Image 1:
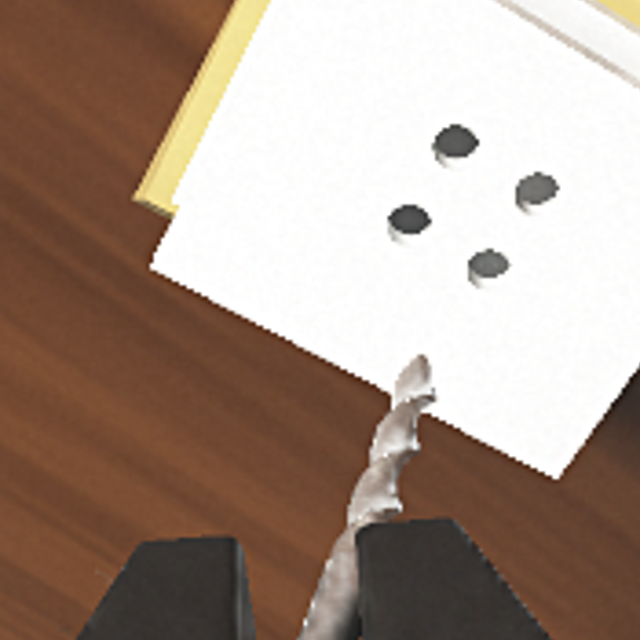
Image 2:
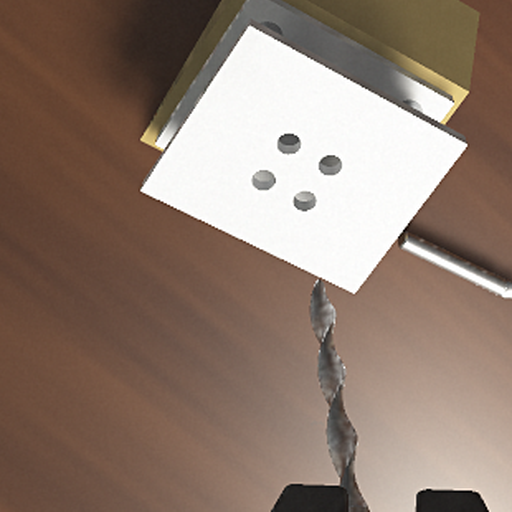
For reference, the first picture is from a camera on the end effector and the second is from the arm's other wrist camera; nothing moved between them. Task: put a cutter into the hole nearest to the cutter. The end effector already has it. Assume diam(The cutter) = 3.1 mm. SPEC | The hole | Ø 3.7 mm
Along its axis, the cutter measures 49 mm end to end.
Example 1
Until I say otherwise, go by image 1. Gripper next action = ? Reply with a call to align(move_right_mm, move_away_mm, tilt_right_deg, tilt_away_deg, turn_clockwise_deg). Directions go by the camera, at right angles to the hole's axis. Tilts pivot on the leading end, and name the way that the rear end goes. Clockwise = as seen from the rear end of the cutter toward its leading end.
align(-1.8, 0.9, 7, 4, 0)
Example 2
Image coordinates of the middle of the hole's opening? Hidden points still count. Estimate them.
(409, 226)
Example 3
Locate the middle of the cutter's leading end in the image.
(422, 373)
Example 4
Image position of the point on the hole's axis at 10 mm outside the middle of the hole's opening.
(404, 285)
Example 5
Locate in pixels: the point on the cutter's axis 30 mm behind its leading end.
(343, 600)
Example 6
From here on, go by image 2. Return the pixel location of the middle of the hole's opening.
(330, 165)
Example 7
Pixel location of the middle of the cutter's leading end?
(319, 288)
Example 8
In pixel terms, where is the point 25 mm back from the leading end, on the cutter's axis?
(350, 493)
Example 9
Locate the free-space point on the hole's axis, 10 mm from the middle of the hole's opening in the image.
(332, 207)
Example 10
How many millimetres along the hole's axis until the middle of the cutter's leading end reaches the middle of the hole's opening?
24.7 mm
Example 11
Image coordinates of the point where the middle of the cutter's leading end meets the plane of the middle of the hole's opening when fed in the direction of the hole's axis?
(317, 169)
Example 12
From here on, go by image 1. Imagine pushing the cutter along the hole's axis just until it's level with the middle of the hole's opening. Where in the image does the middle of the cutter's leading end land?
(433, 217)
